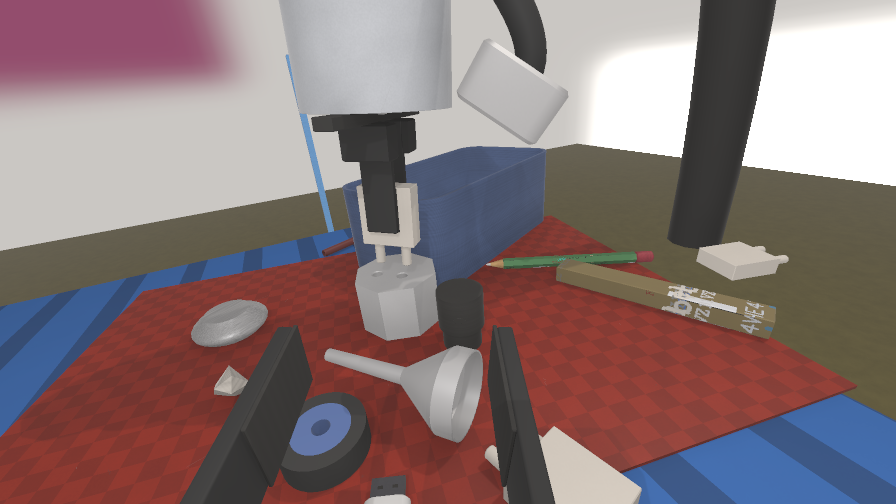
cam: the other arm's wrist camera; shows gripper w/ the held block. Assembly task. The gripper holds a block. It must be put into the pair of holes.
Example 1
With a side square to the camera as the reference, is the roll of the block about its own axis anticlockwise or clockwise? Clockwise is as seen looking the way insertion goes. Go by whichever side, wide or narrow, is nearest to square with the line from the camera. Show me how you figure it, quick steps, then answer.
Across its leading end, its midline runs from [377, 261] to [411, 264]
Square to the camera, that would run from [375, 264] to [412, 261]
So it's rolled about 25° clockwise
Final answer: clockwise
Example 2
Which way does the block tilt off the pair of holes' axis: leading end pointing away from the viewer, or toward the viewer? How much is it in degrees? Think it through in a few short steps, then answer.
If it were straight, the block would be seen about 64° from end-on
It's seen about 64° from end-on
Its back end leans 64 - 64 = 0°
Final answer: 0°
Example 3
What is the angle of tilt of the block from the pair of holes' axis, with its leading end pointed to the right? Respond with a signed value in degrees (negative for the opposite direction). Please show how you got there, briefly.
Leading end at [394, 262]
10 mm back along its center line: [392, 248]
If it were straight, that would be at [392, 249]
The difference has a component of 0.9 px to the right
At about 1.54 px/mm, that's 0.9 / 1.54 = 0.6 mm
Its back end leans asin(0.6 / 10) = 3° that way, so its leading end points to the left
Final answer: -3
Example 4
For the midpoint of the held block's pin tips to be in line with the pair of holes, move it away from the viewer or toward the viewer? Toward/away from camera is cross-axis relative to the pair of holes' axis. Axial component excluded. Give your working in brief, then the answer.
Leading end at [394, 262], pair of holes at [389, 274]
Gap along the axis ≈ 11.0 mm
Pushed straight in, it lands at [396, 277]
Its miss has a component of 3.8 px toward the viewer
Scale that way ≈ 0.68 px/mm
Offset = 3.8 / 0.68 = 5.6 mm
Final answer: away
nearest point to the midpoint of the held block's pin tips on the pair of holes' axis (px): [387, 260]
